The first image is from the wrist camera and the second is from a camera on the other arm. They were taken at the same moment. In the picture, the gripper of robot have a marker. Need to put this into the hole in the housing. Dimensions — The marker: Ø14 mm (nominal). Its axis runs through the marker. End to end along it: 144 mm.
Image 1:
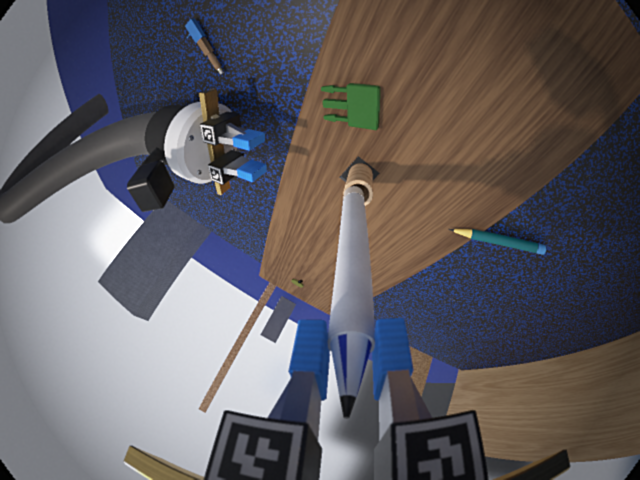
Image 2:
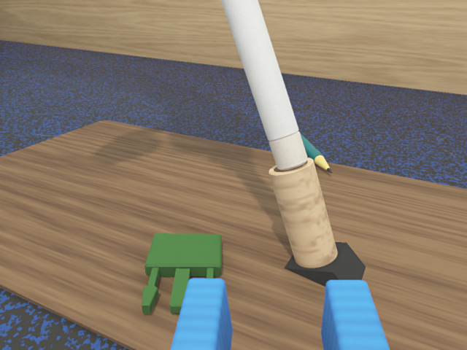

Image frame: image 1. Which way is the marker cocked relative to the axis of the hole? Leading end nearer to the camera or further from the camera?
Further
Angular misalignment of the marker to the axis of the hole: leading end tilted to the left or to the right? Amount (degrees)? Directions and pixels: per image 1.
4 degrees left
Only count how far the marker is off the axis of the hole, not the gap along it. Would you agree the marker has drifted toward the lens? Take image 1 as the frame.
No
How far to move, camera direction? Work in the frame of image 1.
1.1 mm toward the camera.
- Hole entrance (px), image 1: (358, 194)
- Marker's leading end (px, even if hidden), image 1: (353, 195)
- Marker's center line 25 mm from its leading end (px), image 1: (353, 208)
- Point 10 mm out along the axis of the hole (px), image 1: (357, 199)
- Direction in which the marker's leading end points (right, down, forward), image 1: [0.12, -0.51, 0.85]
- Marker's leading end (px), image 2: (293, 165)
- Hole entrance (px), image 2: (290, 165)
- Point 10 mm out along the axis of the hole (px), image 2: (284, 145)
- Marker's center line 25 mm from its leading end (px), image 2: (275, 112)
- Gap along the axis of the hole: 0.5 mm
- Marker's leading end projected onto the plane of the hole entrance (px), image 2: (293, 166)
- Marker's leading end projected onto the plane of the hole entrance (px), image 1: (353, 194)
